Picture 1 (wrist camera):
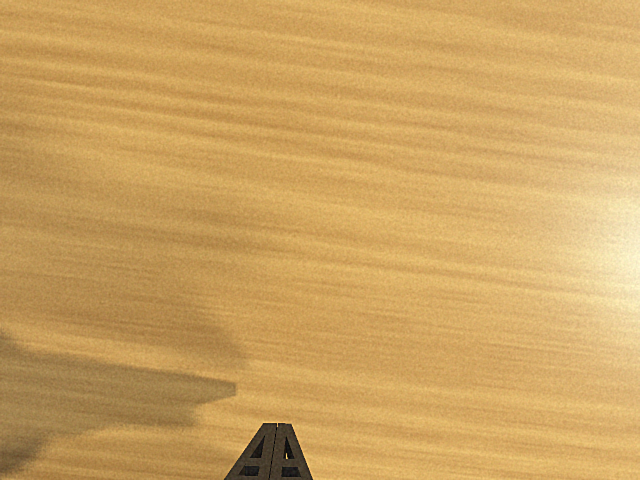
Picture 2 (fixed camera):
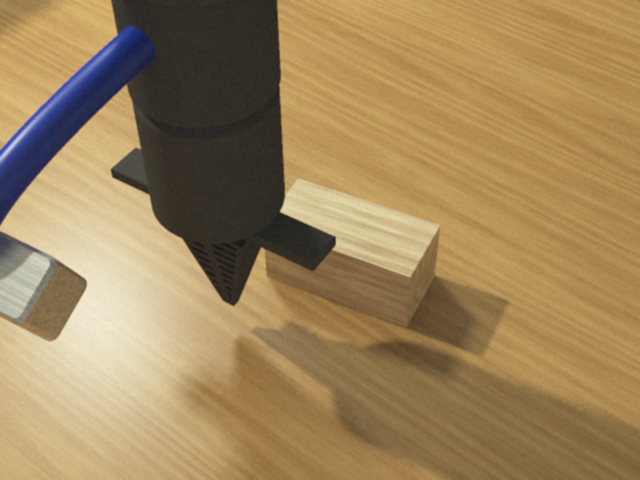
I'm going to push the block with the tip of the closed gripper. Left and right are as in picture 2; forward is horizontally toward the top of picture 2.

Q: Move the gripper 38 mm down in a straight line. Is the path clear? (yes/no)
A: no
